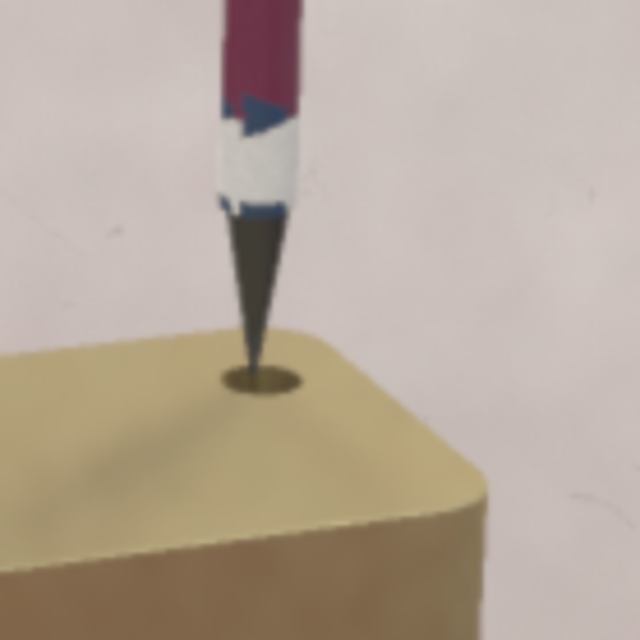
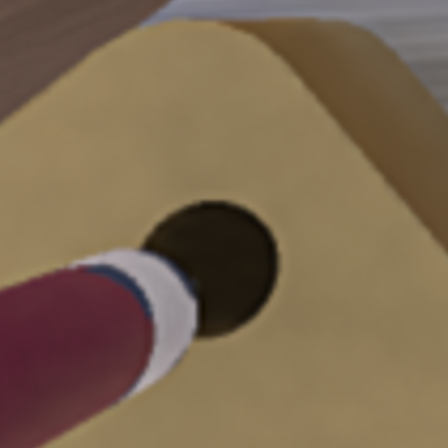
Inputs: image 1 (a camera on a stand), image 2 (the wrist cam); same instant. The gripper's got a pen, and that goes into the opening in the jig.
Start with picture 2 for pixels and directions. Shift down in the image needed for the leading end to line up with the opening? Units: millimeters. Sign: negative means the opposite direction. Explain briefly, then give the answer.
Leading end at (193, 288), opening at (207, 269)
Gap along the axis ≈ 1.1 mm
Pushed straight in, it lands at (197, 286)
Its miss has a component of 16.3 px down in the image
Scale that way ≈ 17.12 px/mm
Offset = 16.3 / 17.12 = 1.0 mm
So: -1.0
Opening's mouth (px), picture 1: (261, 380)
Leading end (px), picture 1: (253, 372)
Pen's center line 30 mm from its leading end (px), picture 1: (261, 73)
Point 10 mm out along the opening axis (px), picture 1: (263, 282)
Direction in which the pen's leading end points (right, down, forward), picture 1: [-0.03, 0.87, 0.50]
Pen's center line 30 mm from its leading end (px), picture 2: (54, 351)
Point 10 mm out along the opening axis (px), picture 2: (168, 286)
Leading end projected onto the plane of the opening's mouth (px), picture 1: (253, 382)
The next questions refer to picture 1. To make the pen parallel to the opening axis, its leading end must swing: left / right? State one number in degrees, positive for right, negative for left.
0
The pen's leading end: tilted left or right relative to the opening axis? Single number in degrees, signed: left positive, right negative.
0
